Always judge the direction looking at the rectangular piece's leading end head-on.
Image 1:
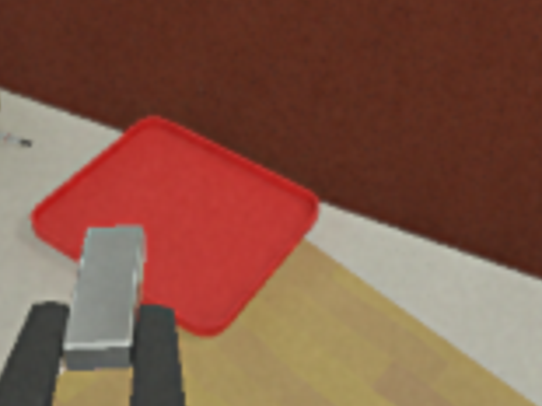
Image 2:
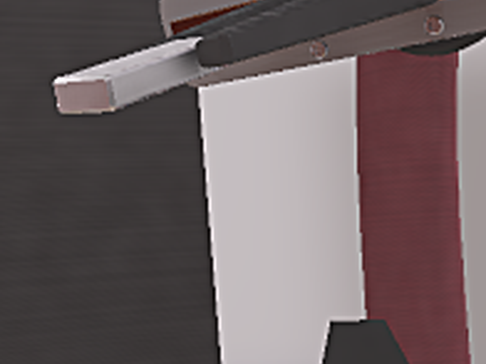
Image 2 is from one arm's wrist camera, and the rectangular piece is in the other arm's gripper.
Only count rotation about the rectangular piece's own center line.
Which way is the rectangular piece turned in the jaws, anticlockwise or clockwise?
Clockwise
